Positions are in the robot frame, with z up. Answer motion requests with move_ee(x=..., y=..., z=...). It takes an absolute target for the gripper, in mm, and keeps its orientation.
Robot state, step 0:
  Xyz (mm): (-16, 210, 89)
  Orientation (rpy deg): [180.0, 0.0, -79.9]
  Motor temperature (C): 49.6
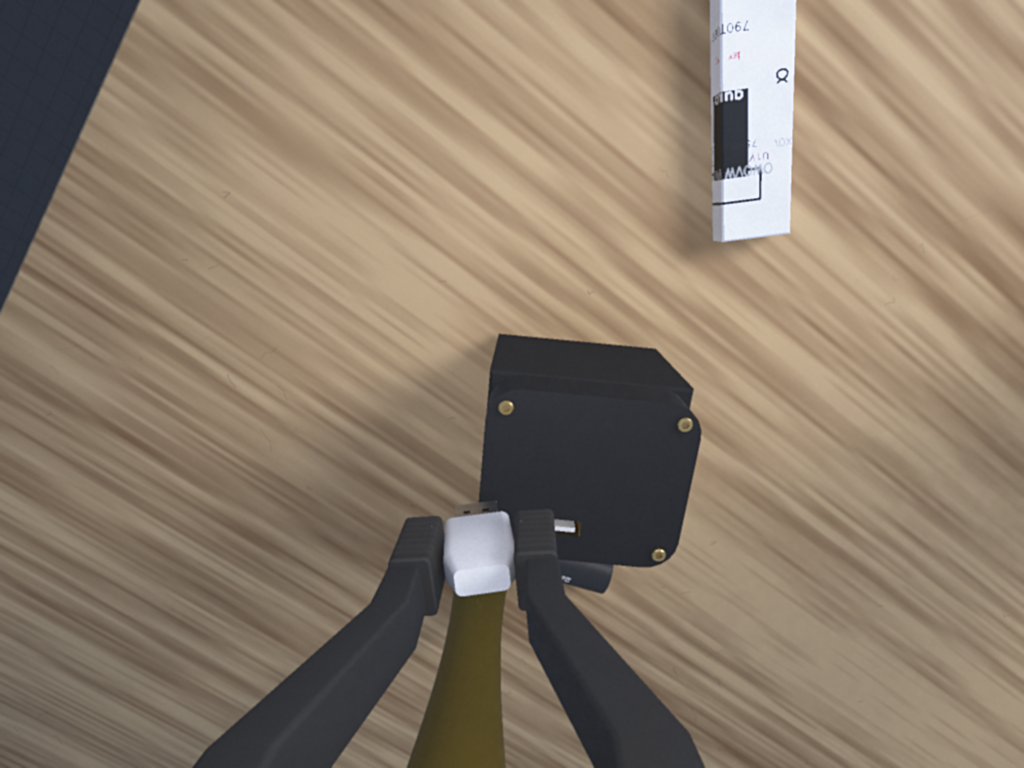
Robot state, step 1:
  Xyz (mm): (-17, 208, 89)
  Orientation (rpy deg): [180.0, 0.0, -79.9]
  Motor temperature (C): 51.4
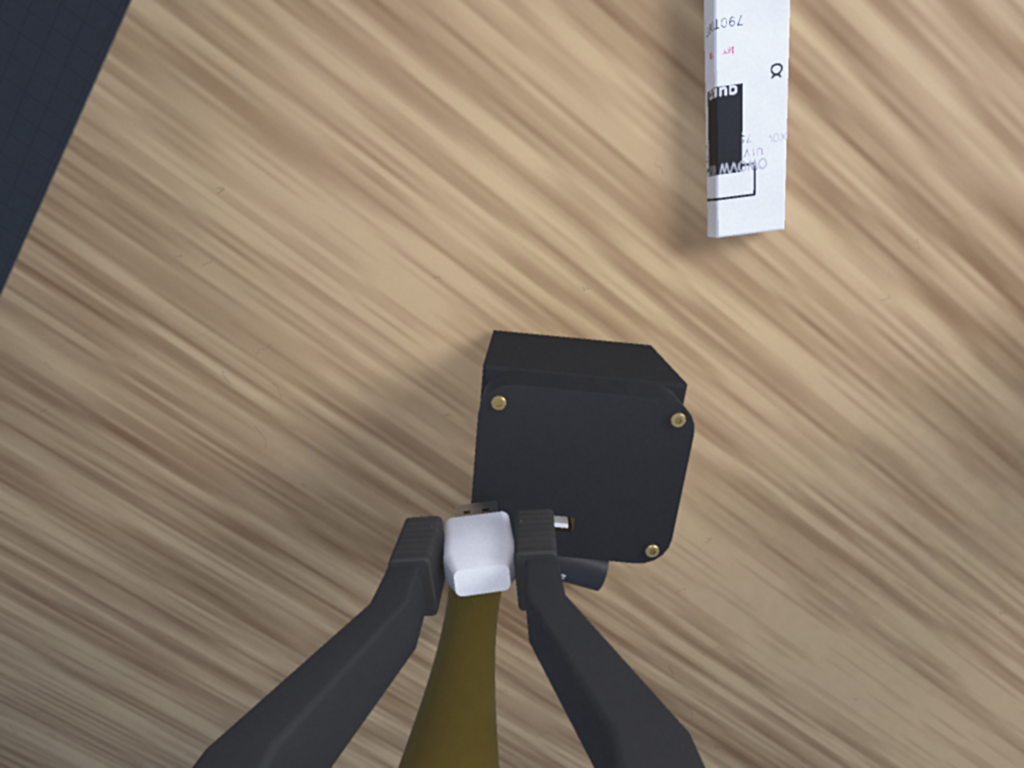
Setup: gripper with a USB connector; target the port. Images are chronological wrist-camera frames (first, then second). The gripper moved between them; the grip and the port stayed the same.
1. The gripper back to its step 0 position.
move_ee(x=-16, y=210, z=89)

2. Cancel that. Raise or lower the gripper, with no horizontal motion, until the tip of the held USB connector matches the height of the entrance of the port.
move_ee(x=-17, y=208, z=86)

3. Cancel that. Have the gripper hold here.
move_ee(x=-17, y=208, z=89)
